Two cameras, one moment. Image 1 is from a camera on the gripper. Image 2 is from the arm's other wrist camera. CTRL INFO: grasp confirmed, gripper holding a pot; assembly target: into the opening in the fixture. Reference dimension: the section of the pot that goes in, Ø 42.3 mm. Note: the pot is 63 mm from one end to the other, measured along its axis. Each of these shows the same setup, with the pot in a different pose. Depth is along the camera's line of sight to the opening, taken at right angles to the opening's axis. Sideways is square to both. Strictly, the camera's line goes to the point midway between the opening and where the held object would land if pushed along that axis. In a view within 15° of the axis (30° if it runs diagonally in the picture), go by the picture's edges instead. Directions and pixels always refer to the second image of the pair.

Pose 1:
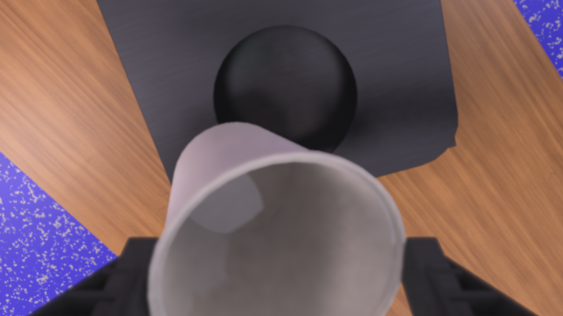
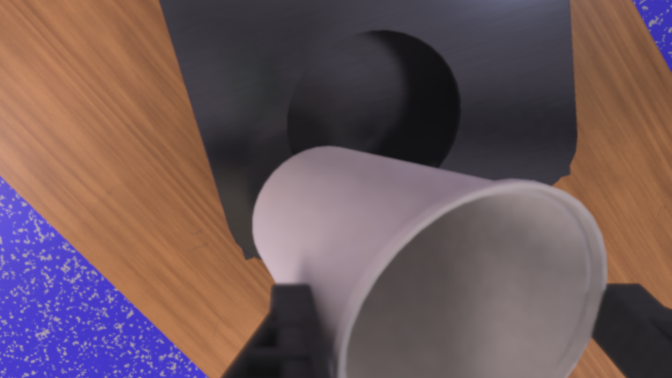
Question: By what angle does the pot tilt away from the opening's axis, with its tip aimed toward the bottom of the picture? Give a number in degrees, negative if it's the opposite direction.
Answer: 0
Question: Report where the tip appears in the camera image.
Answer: (319, 216)
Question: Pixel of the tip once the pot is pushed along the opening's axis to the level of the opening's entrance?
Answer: (310, 200)
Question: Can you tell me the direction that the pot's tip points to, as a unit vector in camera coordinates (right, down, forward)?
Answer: [-0.29, -0.32, 0.90]
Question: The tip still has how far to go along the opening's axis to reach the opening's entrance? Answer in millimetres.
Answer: 15.1 mm

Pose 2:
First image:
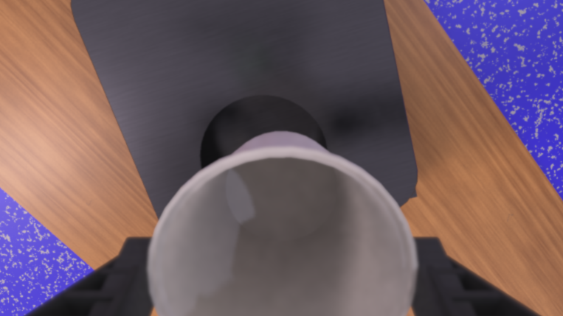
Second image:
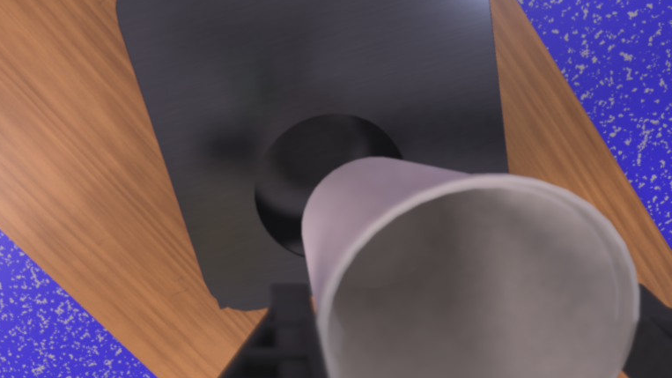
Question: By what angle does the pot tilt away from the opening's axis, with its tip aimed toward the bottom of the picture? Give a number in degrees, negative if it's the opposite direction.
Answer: 3
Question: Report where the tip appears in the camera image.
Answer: (371, 225)
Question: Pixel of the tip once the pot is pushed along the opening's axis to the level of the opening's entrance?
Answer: (351, 200)
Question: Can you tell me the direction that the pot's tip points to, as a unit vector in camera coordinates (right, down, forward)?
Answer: [-0.01, -0.26, 0.97]
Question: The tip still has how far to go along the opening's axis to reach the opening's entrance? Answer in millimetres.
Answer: 25.0 mm

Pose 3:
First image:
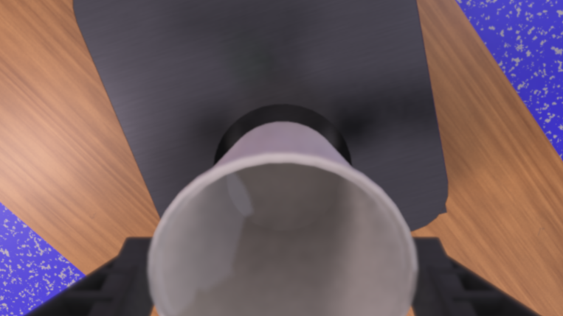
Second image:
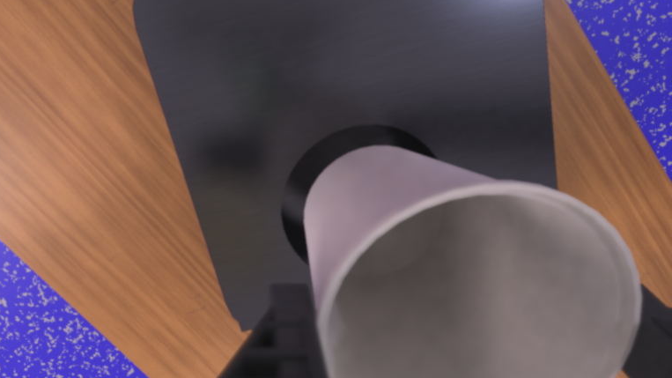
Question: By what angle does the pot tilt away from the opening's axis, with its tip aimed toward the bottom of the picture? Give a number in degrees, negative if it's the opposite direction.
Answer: 0
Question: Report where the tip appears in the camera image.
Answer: (374, 214)
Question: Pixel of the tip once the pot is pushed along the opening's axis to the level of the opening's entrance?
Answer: (364, 202)
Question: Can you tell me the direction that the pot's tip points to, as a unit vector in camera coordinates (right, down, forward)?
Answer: [0.00, -0.32, 0.95]
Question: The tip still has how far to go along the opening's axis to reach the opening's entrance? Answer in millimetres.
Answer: 10.6 mm

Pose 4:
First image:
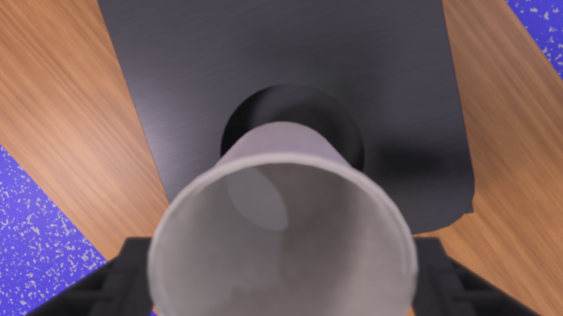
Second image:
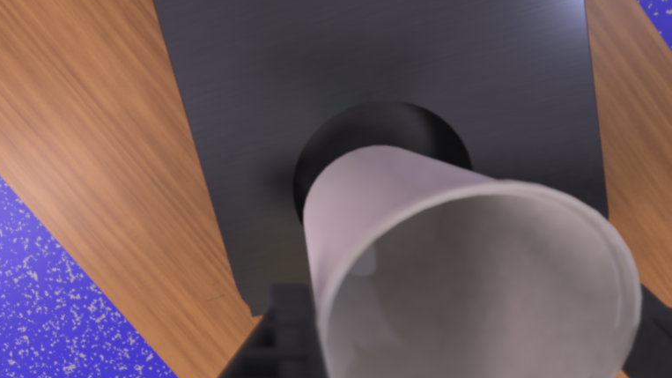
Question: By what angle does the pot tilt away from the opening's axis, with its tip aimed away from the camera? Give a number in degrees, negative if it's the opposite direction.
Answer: -8
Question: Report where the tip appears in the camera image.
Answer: (373, 214)
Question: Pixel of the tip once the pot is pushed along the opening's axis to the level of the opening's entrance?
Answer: (371, 209)
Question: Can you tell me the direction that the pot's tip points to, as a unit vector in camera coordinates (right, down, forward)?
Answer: [0.00, -0.32, 0.95]
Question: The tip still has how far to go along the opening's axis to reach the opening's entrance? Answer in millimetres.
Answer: 5.1 mm

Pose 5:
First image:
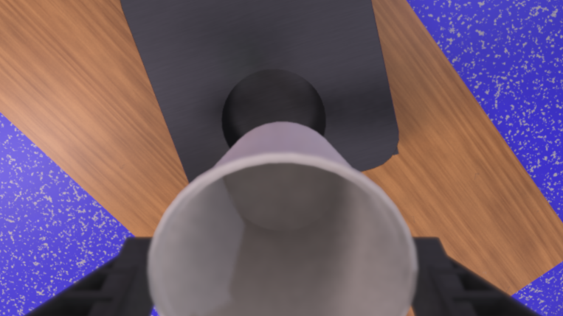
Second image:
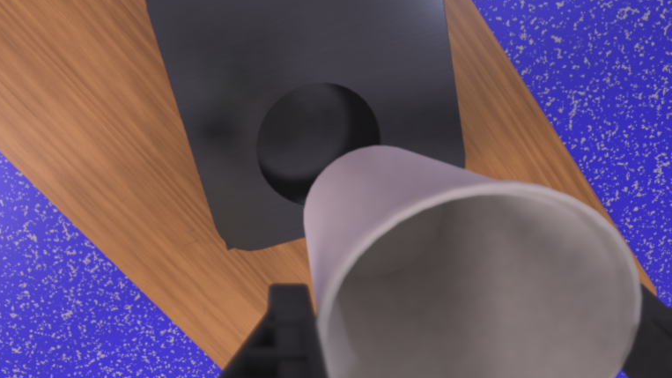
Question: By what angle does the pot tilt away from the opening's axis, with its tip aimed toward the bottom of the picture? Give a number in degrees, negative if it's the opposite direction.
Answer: -1
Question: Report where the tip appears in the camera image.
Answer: (373, 214)
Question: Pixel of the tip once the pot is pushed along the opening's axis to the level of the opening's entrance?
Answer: (323, 163)
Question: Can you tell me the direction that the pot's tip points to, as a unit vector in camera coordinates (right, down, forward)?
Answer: [0.00, -0.32, 0.95]
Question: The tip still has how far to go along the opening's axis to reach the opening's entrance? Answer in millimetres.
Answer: 68.0 mm

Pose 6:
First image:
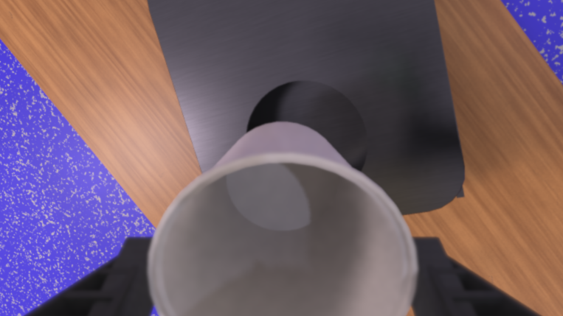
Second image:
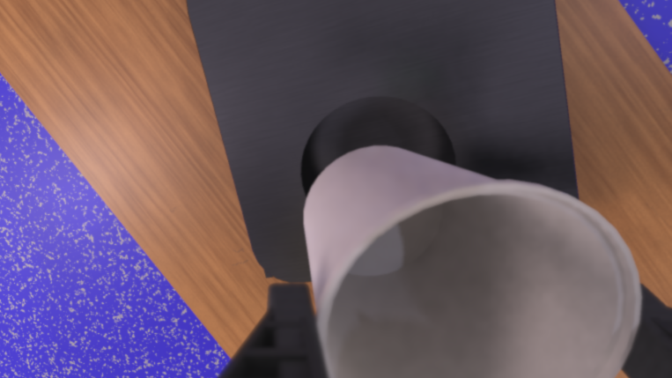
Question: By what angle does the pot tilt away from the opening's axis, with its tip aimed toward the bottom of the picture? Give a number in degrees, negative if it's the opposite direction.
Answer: -2
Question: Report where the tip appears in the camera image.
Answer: (373, 214)
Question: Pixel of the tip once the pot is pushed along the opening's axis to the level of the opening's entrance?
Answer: (373, 186)
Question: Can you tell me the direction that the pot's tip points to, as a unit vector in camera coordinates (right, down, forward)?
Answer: [0.00, -0.32, 0.95]
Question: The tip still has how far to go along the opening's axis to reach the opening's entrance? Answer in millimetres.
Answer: 33.0 mm
